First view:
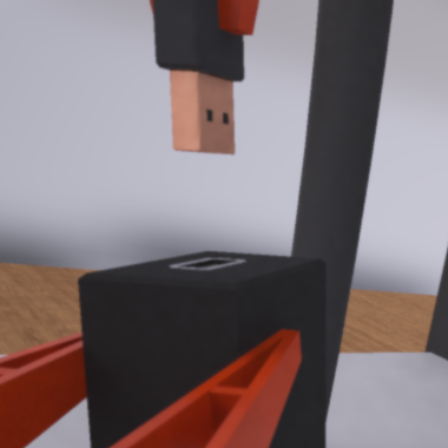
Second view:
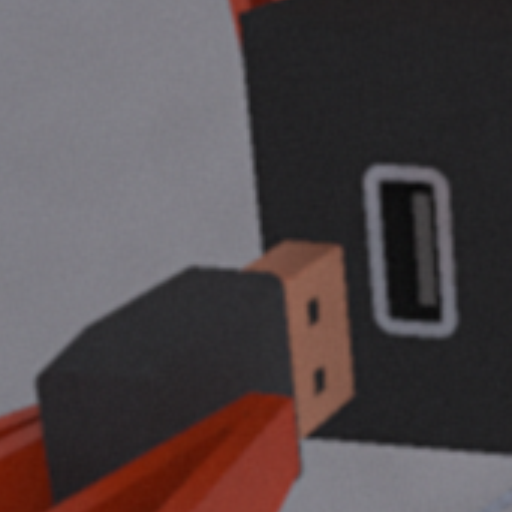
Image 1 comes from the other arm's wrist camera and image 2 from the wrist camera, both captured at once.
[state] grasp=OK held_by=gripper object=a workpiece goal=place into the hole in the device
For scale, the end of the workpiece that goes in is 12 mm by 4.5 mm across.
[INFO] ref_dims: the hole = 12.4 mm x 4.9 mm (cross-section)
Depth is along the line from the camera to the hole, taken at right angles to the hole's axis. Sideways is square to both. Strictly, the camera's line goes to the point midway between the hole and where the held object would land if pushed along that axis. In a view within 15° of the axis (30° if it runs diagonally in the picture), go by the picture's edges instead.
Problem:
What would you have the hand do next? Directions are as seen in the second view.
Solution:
It's lined up and straight, so slide it straight in.

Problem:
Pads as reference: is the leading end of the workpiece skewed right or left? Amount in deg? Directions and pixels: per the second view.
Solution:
0 degrees
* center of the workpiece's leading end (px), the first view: x=205, y=152
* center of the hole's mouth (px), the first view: x=209, y=263
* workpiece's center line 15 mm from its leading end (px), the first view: x=202, y=55
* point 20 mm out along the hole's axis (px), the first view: x=205, y=140
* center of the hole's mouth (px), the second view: x=411, y=252
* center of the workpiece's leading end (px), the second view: x=319, y=319
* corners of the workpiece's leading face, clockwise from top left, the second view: x=283, y=240, x=342, y=244, x=355, y=396, x=298, y=391
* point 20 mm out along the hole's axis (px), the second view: x=308, y=327
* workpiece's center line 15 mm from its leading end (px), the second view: x=226, y=388
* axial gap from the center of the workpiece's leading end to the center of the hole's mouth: 18 mm
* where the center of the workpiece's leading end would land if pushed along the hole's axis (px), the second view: x=411, y=252
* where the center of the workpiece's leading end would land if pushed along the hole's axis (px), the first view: x=209, y=263

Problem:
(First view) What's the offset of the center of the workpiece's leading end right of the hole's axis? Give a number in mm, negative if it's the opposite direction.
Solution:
0
